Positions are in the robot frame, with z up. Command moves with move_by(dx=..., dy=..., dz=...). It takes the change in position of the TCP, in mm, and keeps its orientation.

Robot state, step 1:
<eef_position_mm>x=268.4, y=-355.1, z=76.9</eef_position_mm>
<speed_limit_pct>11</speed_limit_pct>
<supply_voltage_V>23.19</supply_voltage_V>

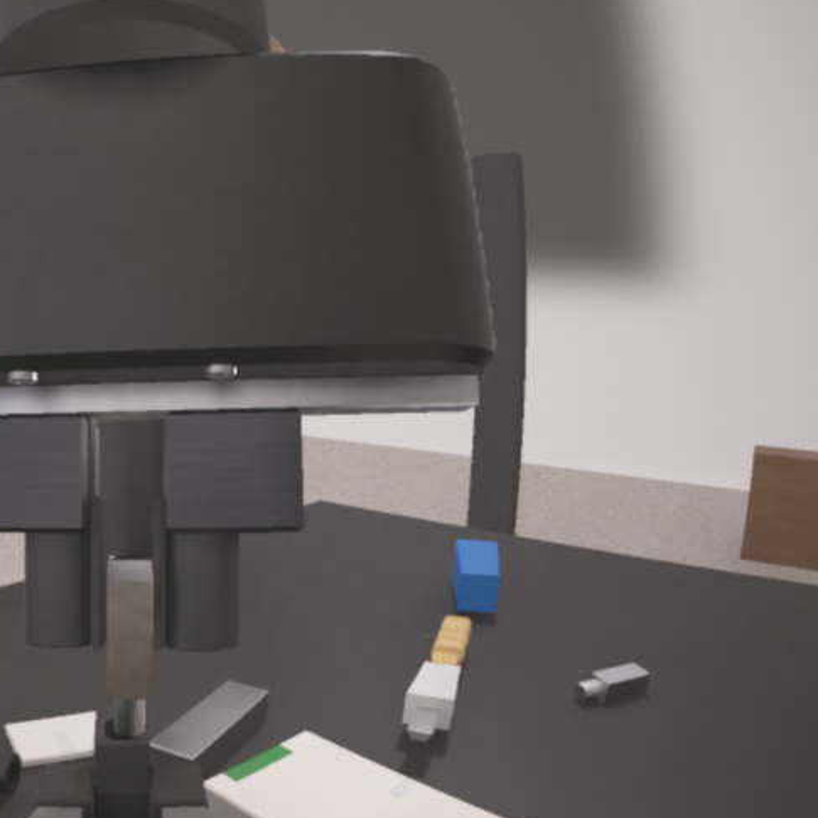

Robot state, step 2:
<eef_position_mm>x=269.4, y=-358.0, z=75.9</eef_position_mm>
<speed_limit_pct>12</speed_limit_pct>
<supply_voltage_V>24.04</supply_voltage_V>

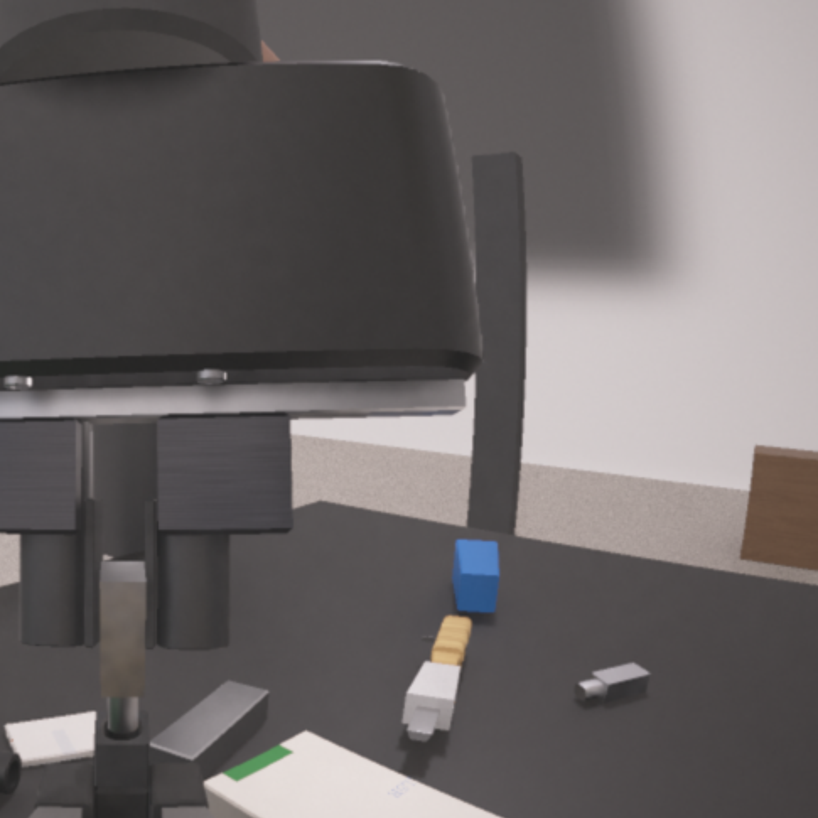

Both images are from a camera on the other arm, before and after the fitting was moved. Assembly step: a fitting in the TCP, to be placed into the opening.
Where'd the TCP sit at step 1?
x=268.4, y=-355.1, z=76.9
